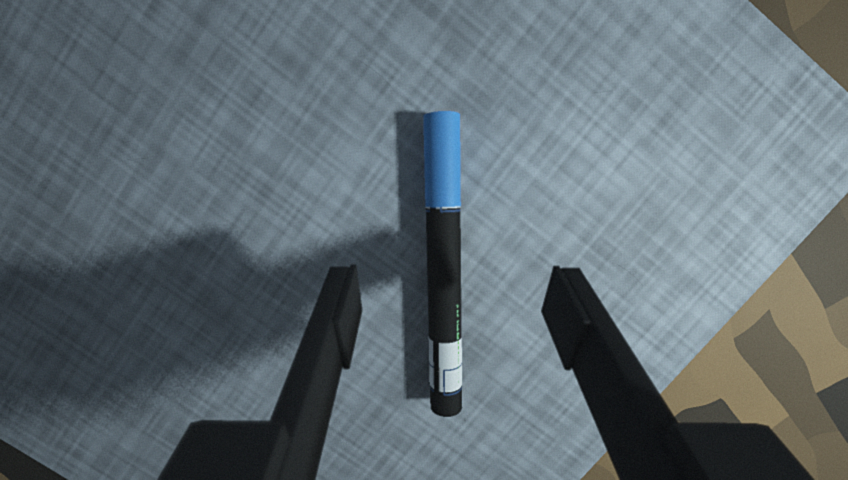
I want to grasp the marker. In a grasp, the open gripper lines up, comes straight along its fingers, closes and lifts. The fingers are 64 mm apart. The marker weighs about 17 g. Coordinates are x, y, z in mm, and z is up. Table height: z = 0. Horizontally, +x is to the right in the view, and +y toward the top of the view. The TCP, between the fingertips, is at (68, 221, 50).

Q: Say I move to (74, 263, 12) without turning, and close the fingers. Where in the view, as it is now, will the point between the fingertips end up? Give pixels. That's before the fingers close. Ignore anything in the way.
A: (461, 169)

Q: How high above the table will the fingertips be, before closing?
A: 12 mm

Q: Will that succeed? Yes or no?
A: Yes

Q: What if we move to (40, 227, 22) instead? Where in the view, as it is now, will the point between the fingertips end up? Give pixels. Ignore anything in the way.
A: (382, 253)

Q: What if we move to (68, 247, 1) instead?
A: (444, 205)

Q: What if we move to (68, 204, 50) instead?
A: (452, 333)

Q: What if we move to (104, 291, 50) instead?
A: (570, 69)
